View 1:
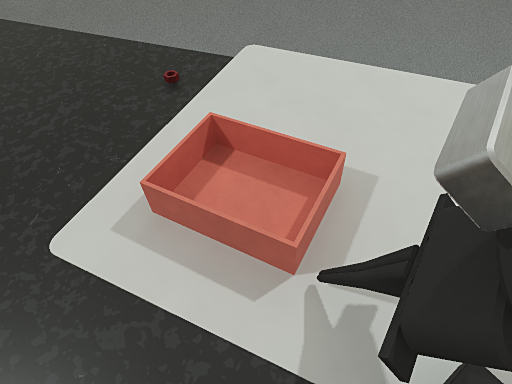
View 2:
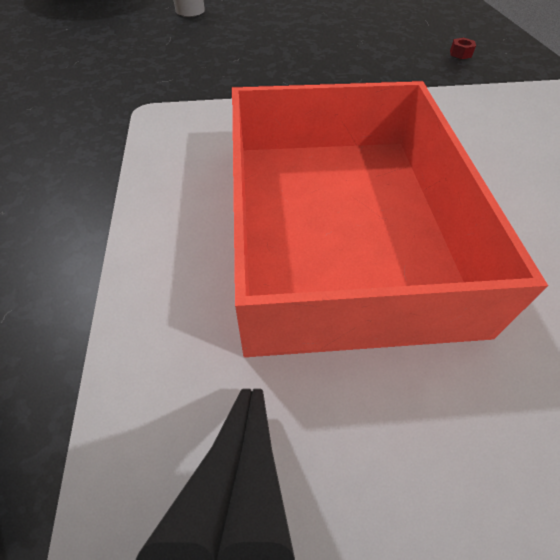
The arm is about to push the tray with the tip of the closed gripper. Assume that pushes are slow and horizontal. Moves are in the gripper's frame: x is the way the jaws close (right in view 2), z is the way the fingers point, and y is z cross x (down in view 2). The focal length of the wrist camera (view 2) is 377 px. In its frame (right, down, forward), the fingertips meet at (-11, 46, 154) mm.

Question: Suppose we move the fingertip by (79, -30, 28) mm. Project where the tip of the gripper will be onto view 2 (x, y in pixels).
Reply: (421, 308)

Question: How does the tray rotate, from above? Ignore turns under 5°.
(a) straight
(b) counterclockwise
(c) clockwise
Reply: b

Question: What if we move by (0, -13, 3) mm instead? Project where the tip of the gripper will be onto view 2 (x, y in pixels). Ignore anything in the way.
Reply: (252, 360)
